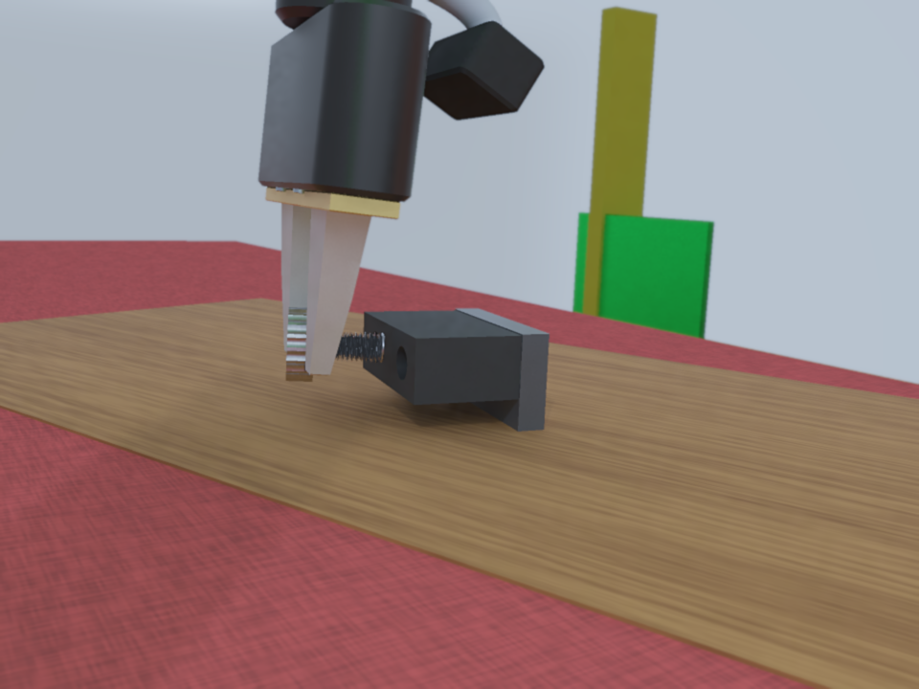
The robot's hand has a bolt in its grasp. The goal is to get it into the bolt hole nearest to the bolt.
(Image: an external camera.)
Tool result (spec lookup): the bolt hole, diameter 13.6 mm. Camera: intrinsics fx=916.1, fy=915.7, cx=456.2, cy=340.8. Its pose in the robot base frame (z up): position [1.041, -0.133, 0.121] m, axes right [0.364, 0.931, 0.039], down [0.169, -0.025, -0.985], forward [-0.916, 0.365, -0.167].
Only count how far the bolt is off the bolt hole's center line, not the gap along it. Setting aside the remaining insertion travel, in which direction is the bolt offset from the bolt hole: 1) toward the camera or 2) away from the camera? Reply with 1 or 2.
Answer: 2
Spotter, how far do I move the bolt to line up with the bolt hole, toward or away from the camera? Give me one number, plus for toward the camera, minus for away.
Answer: +5.0 mm
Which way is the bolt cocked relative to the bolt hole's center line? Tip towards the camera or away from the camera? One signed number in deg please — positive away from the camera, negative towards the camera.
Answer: -11
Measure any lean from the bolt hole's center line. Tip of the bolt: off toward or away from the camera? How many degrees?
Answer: Toward, 11°
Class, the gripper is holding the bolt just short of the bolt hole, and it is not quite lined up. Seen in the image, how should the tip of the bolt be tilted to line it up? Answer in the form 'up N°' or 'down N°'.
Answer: up 4°
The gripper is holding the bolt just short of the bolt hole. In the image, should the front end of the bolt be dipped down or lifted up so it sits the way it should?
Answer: up
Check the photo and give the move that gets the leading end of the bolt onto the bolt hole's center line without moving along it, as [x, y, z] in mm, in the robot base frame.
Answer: [6.1, 0.0, -5.2]
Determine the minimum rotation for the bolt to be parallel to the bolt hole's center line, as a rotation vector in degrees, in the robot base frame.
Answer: [2, 0, 12]
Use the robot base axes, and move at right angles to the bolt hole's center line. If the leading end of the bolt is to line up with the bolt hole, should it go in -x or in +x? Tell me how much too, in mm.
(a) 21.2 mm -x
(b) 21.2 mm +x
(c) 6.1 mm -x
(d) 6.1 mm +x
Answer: d
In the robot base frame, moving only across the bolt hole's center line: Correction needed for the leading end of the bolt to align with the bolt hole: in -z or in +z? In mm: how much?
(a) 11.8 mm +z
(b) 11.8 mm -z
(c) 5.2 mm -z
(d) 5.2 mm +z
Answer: c
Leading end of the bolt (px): [383, 347]
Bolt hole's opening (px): [401, 363]
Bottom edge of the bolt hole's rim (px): [402, 380]
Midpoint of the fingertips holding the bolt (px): [305, 364]
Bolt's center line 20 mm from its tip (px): [332, 345]
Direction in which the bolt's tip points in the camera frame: [0.98, 0.04, 0.17]
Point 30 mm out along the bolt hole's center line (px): [326, 365]
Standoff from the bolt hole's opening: 5.9 mm
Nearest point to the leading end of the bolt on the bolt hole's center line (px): [387, 363]
